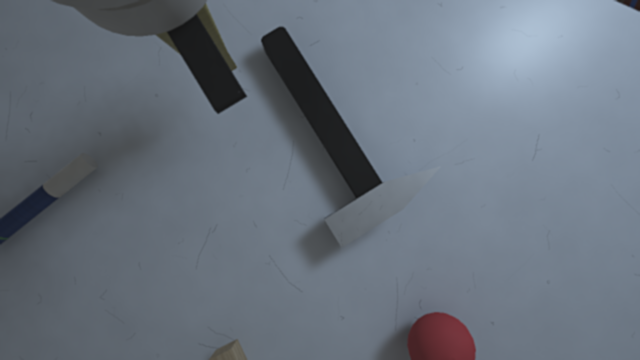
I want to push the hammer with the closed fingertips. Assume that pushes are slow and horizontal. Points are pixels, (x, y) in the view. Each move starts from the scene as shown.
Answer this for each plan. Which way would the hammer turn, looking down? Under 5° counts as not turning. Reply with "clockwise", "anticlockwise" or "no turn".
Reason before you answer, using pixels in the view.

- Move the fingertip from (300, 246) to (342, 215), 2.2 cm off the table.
Center of mass: (369, 197)
Looking along the push, its line passes 0.2 cm left of the center of mass.
That leaves almost no lever to turn it.
Answer: no turn

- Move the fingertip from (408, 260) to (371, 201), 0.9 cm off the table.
Center of mass: (369, 197)
The line of the push goes through the center of mass.
That leaves almost no lever to turn it.
Answer: no turn

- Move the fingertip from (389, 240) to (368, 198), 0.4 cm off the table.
Center of mass: (369, 197)
The line of the push goes through the center of mass.
That leaves almost no lever to turn it.
Answer: no turn
